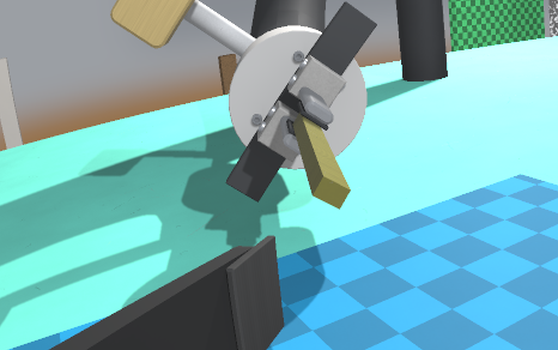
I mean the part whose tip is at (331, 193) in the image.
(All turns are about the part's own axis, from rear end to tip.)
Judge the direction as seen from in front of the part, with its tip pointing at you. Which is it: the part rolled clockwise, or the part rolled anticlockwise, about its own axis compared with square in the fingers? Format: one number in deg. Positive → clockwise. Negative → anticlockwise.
-4.1
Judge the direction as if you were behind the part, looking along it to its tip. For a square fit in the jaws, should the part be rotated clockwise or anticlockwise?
anticlockwise
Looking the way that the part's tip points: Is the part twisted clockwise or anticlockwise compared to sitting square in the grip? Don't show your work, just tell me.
clockwise
